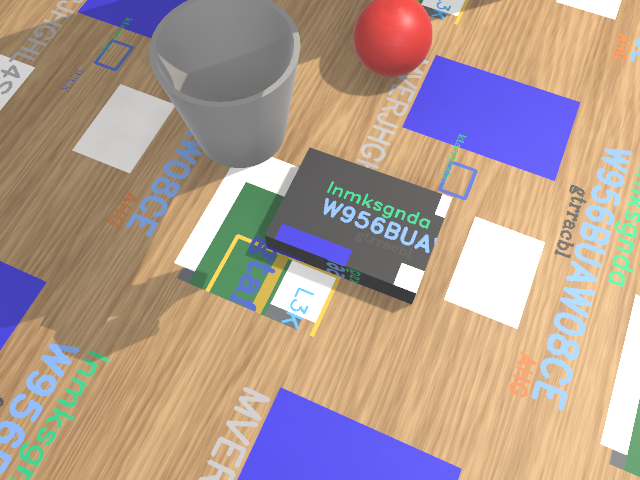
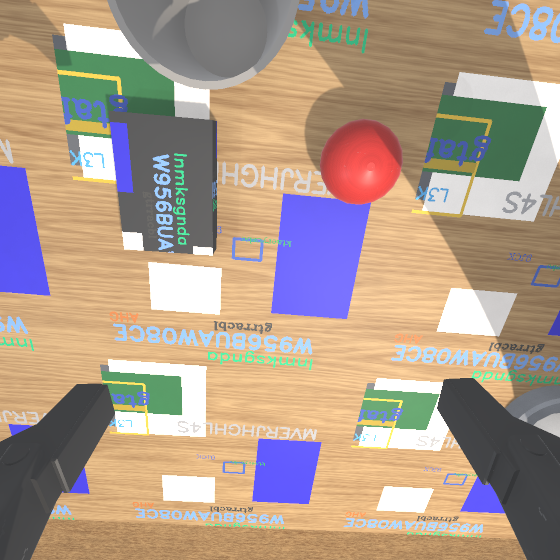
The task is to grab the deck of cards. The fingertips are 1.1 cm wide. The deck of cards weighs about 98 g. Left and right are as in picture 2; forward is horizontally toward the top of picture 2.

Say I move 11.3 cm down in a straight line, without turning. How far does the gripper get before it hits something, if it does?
All the way
